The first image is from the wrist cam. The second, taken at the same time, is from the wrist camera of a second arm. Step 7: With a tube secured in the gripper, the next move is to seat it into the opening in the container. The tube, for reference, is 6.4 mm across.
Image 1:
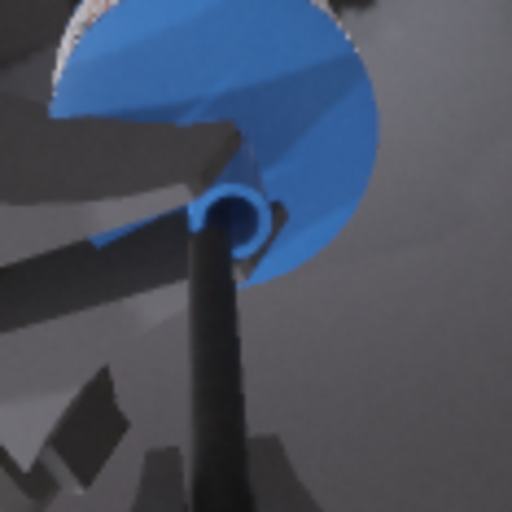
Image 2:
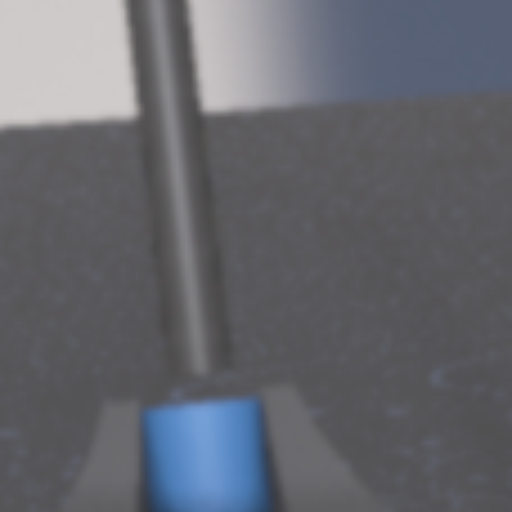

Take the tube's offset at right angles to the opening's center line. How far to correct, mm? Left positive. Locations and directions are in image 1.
-4 mm
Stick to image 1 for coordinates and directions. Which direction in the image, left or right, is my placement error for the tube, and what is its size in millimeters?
Left, 4 mm
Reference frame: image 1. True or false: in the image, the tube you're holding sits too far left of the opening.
True
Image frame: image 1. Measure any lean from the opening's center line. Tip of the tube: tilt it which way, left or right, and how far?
3° to the left
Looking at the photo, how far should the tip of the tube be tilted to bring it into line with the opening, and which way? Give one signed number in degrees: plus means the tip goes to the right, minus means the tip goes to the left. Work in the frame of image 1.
-3°
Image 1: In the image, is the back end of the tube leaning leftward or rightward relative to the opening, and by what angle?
Leftward, 3°
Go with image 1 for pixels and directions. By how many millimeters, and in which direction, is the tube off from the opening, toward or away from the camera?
2 mm away from the camera
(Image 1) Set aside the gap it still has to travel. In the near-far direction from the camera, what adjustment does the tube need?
Move it nearer the camera.
